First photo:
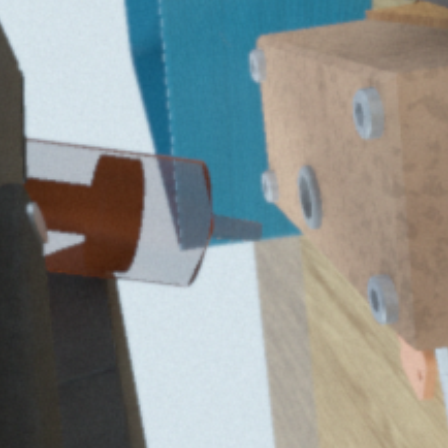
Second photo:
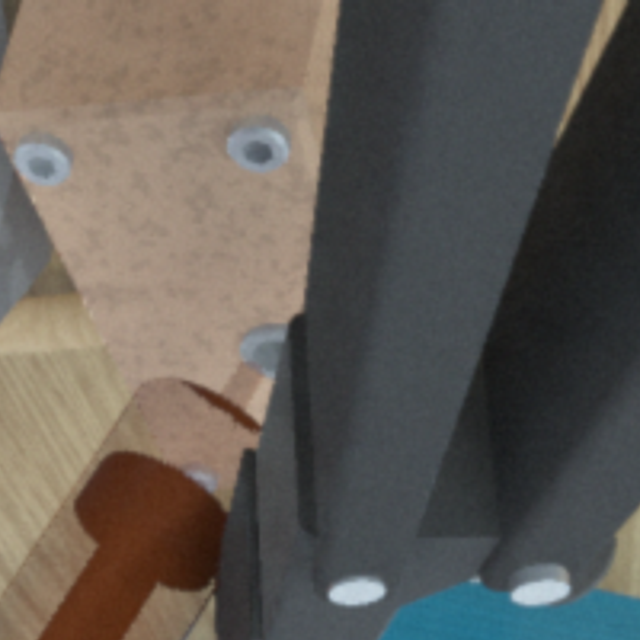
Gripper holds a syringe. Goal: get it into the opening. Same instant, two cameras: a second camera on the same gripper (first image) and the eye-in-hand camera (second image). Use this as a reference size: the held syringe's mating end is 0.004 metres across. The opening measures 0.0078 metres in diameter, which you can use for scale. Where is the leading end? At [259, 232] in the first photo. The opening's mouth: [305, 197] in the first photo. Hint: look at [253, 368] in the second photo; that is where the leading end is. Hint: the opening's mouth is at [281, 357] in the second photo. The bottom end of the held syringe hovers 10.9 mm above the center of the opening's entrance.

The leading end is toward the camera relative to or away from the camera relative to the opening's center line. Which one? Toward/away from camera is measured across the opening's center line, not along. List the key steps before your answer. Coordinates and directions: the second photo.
The second photo: leading end at [253, 368], opening at [281, 357]
The first photo: leading end at [259, 232], opening at [305, 197]
Let g be the gap along the axis, d the offset away from the second photo's camera, and s the offset to the right in the second photo
s ≈ -3.2 mm
In the second photo it looks 1.9 mm out along the axis: 0.83 g + 0.56 d + 0.01 s = 1.9
In the first photo it looks 4.6 mm across the axis (down is positive): -0.57 d + 0.82 s = 4.6
Solving: g = 10.9 mm, d = -12.7 mm
=> Toward
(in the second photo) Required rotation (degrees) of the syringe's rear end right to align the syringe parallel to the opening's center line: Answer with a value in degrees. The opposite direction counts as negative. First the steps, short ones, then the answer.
Leading end at [253, 368]
30 mm back along its center line: [130, 560]
If it were straight, that would be at [204, 586]
The difference has a component of 77.7 px left
At about 8.51 px/mm, that's 77.7 / 8.51 = 9.1 mm
Its rear end leans asin(9.1 / 30) = 18° that way, so its leading end points right
=> +18
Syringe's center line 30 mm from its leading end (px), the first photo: [78, 209]
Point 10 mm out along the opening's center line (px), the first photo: [248, 205]
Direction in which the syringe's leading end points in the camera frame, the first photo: [0.99, 0.13, 0.05]
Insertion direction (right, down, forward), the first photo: [0.99, -0.14, -0.10]
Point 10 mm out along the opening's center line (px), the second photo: [267, 422]
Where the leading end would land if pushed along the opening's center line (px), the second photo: [269, 295]
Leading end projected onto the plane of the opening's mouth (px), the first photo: [326, 223]
